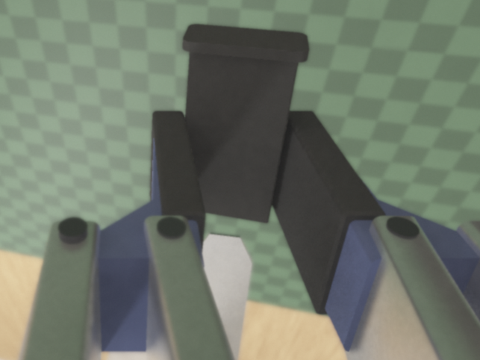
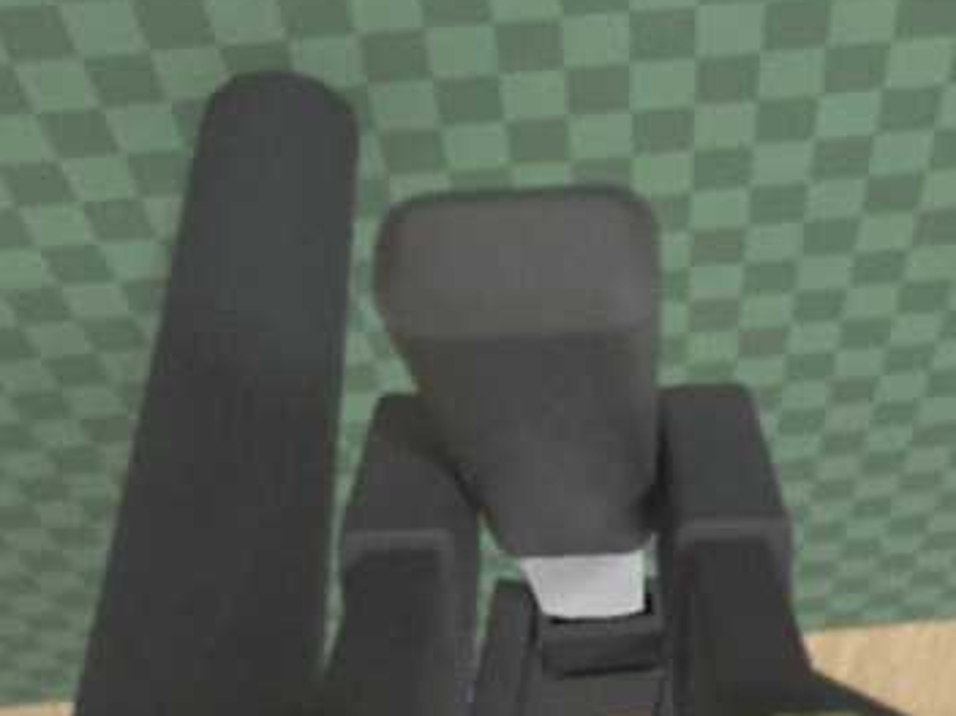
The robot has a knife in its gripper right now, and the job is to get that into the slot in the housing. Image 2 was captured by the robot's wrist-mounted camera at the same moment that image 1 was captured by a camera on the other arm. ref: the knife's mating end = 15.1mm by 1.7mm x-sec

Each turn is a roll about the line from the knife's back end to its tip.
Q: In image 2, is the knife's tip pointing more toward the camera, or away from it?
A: Away
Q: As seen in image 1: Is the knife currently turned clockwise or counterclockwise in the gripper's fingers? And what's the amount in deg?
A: 0°
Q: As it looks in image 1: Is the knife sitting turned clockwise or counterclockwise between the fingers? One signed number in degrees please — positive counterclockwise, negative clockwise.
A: 0
